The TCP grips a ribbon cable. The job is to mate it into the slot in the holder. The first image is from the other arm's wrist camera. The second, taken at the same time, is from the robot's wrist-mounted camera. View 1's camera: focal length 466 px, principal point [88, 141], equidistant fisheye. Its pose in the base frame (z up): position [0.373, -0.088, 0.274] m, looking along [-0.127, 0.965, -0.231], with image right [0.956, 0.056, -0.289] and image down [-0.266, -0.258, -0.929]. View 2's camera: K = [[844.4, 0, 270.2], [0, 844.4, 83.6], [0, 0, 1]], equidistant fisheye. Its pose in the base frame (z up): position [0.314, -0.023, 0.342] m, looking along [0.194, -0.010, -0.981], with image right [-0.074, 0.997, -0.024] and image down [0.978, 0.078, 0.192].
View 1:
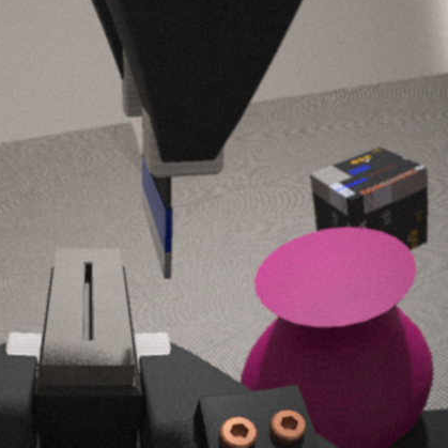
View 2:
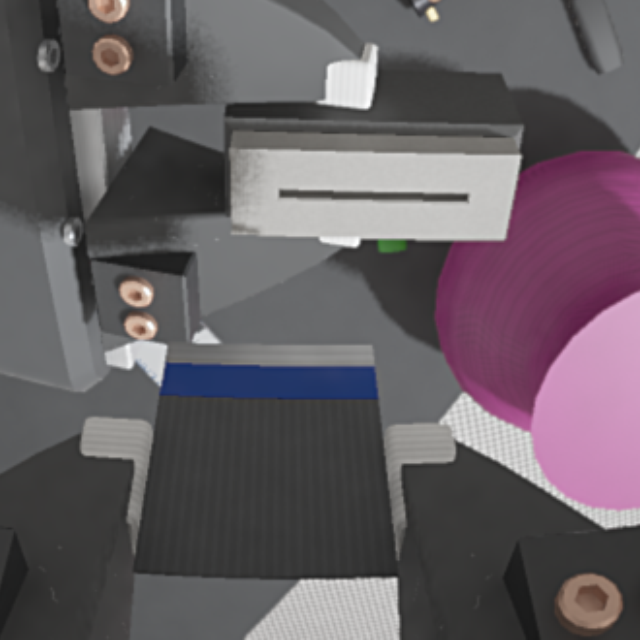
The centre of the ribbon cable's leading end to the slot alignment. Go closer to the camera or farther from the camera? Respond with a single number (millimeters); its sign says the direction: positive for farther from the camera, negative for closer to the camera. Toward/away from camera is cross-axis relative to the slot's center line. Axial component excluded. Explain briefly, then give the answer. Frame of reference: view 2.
View 2: leading end at [269, 347], slot at [373, 197]
View 1: leading end at [154, 235], slot at [88, 296]
Let g be the gap along the axis, d the offset away from view 2's camera, and s the offset to the right in view 2
s ≈ -15.0 mm
In view 2 it looks 19.1 mm out along the axis: 0.58 g + 0.81 d + 0.08 s = 19.1
In view 1 it looks 9.6 mm out along the axis: 0.83 g + 0.03 d + 0.56 s = 9.6
Solving: g = 21.3 mm, d = 9.8 mm
So: -9.8

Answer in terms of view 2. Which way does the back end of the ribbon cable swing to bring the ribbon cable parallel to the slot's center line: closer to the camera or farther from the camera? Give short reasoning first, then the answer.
If it were straight, the ribbon cable would be seen about 46° from end-on
It's seen about 43° from end-on
Its back end leans 46 - 43 = 3° closer to the camera, so its leading end points farther from the camera
So: Farther

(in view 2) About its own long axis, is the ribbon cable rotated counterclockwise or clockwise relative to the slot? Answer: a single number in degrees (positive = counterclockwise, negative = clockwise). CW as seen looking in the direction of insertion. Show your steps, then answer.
Across its leading end, its midline runs from [169, 344] to [370, 348]
Matched to the slot, that would run from [169, 344] to [370, 347]
So it's rolled about 0°
So: 0

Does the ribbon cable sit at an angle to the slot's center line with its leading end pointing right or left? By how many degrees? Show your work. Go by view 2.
Leading end at [269, 347]
30 mm back along its center line: [266, 528]
If it were straight, that would be at [257, 534]
The difference has a component of 9.6 px right
At about 9.08 px/mm, that's 9.6 / 9.08 = 1.1 mm
Its back end leans asin(1.1 / 30) = 2° that way, so its leading end points left
So: 2° left

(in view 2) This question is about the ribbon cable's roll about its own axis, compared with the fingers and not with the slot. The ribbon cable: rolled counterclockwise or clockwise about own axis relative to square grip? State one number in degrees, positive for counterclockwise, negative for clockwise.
0

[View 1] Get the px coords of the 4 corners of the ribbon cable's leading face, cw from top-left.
[142, 205], [147, 205], [171, 277], [163, 278]

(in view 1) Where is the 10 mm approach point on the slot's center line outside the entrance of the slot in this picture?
[88, 254]

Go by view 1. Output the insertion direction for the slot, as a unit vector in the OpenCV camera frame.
[0.00, 0.97, 0.26]

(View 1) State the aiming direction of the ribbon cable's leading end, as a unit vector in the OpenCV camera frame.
[0.04, 0.97, 0.23]

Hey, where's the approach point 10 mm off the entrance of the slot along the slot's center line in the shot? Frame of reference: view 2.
[377, 238]

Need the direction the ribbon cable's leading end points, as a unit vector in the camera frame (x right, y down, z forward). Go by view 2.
[0.01, -0.43, 0.90]

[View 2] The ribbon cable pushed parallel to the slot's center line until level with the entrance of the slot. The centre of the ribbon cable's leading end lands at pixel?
[276, 249]

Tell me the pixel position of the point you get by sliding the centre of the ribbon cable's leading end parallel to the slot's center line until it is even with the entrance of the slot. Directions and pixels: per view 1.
[147, 339]
